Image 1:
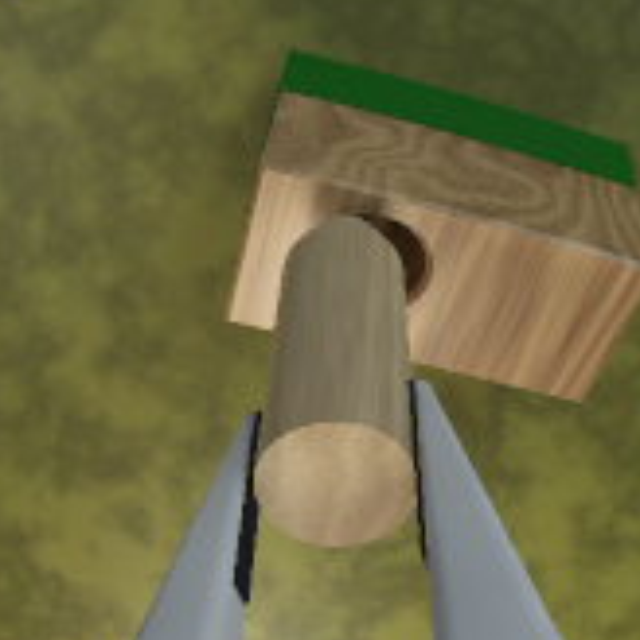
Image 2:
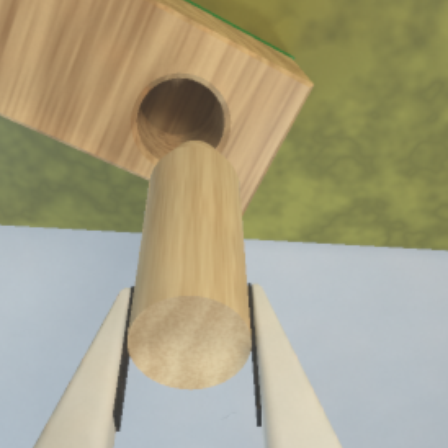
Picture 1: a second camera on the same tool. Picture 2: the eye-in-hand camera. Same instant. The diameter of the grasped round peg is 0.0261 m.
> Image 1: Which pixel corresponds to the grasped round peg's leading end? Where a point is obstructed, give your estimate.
[344, 244]
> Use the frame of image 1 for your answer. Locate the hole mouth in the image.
[370, 265]
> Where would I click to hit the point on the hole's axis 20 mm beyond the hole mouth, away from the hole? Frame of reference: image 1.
[366, 317]
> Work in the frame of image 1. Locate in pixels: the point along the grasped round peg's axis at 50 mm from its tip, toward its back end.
[339, 365]
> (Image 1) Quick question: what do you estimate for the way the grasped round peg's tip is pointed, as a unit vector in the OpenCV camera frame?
[-0.03, -0.63, 0.78]
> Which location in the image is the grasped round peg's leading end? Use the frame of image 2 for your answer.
[195, 164]
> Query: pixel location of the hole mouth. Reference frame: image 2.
[181, 125]
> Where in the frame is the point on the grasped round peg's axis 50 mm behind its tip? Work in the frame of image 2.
[192, 255]
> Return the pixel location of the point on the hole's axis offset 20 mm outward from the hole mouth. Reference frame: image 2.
[184, 145]
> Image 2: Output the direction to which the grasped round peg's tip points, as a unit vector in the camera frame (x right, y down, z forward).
[-0.03, -0.63, 0.78]
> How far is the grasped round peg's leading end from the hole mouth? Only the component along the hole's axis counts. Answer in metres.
0.0051 m
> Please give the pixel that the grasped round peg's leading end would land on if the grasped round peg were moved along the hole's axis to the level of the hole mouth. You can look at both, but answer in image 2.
[194, 158]
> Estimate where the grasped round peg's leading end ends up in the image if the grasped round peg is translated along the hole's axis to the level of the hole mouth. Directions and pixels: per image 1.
[345, 232]
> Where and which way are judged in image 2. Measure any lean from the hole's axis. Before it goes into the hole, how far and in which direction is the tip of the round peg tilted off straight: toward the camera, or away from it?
6° toward the camera
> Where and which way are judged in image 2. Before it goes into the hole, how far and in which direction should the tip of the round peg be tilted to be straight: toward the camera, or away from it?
6° away from the camera
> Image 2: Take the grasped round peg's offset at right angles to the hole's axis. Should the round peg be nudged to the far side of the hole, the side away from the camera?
No
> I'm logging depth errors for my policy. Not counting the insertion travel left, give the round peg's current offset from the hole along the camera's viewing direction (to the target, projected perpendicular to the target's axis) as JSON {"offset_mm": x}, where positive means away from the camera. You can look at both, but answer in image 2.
{"offset_mm": 11.0}
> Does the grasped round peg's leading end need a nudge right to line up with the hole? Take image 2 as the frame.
no
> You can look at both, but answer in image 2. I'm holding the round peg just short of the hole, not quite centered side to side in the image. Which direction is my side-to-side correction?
Leftward.
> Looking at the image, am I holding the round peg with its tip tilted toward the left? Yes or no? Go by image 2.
No
